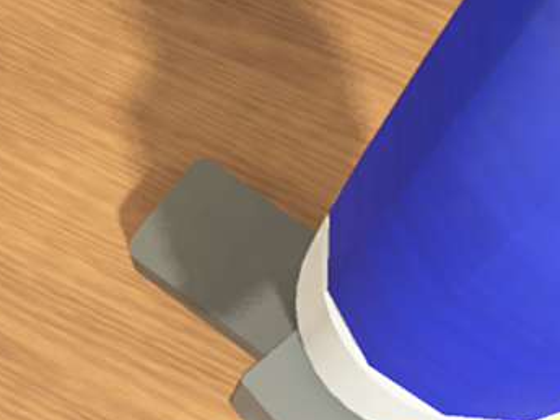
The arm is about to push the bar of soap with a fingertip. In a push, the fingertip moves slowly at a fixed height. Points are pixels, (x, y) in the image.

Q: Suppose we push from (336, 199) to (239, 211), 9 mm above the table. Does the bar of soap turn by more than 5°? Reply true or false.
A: true
